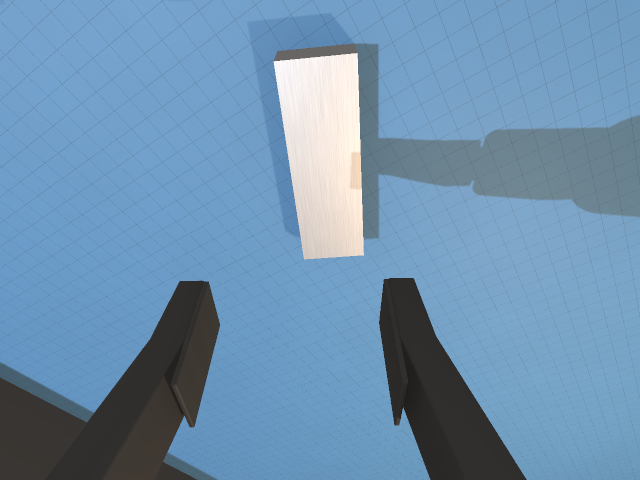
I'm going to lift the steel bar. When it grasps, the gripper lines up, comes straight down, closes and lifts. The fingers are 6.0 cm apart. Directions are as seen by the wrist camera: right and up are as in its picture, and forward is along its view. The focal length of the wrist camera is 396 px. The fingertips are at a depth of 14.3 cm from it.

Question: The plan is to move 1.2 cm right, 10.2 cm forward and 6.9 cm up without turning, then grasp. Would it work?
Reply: Yes

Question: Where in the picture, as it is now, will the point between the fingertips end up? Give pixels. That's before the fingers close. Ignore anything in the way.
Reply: (325, 164)

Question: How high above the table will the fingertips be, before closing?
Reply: 0.8 cm

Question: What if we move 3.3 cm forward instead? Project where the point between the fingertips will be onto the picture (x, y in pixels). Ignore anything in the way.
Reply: (302, 290)

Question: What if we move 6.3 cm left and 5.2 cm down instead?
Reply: (123, 447)
